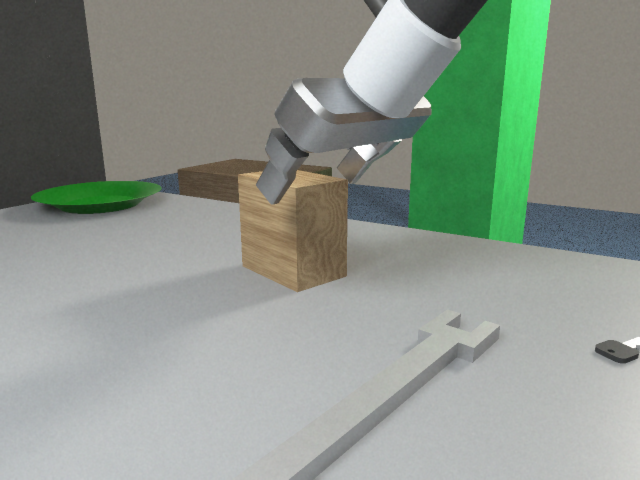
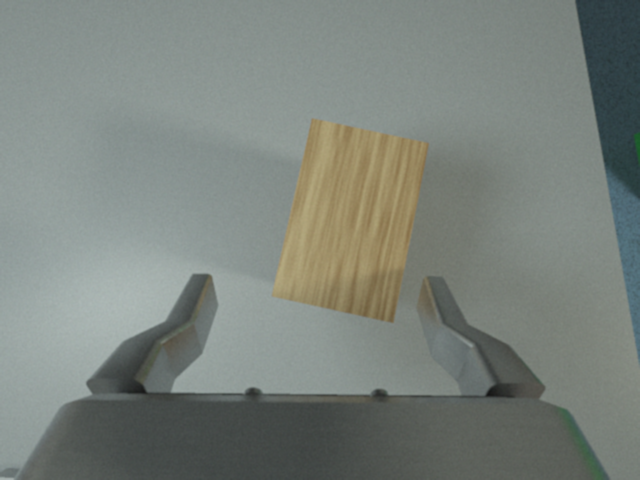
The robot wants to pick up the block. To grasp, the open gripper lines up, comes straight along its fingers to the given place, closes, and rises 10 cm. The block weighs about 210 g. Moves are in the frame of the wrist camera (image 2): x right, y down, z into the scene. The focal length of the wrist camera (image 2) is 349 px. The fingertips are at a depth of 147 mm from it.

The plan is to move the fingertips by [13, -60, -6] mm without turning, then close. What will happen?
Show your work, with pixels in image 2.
Open fingertips: [242, 145] and [455, 148]
Their height above the table: 94 mm
Way in: clear.
Between the pads: nothing. They close 7 mm short of it.
Answer: The fingers miss it, and close on air.

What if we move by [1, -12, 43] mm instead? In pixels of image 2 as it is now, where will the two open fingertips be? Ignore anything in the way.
[241, 257] and [399, 259]

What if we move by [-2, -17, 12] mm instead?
[219, 249] and [407, 252]

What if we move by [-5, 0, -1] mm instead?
[203, 292] and [409, 294]

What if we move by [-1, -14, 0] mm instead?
[212, 257] and [416, 260]
